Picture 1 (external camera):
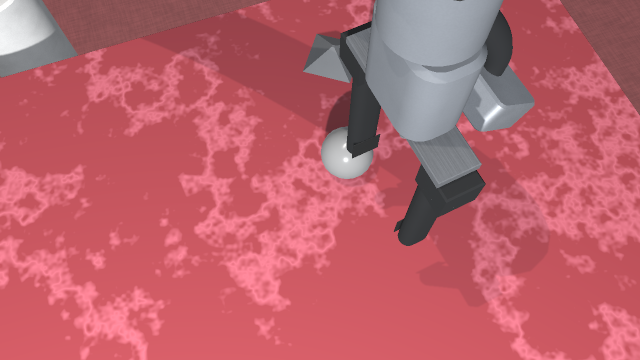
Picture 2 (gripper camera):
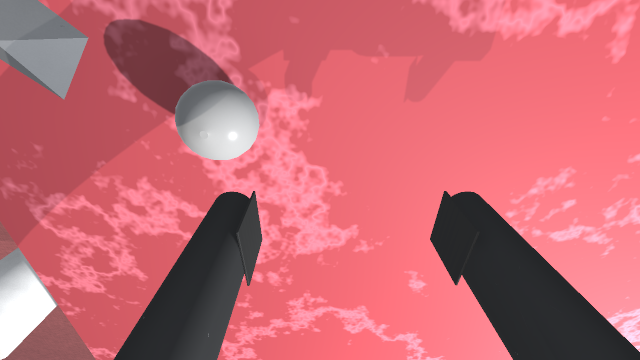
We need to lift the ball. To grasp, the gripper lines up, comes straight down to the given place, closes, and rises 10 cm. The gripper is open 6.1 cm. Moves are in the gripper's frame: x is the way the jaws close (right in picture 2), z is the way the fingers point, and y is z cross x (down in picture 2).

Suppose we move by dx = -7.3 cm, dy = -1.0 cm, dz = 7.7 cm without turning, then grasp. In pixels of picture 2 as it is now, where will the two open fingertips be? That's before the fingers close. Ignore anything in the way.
(161, 121) and (264, 121)

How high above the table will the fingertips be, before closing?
2.4 cm

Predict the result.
It's held firmly, and lifts cleanly.

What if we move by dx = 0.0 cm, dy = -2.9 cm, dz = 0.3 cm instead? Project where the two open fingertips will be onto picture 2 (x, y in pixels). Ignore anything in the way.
(249, 131) and (456, 131)

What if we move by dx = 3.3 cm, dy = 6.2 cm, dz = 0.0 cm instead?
(345, 321) and (475, 320)

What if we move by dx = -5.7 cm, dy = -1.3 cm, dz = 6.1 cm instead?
(171, 124) and (286, 124)

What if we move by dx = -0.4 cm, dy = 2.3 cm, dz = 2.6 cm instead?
(267, 220) and (394, 220)
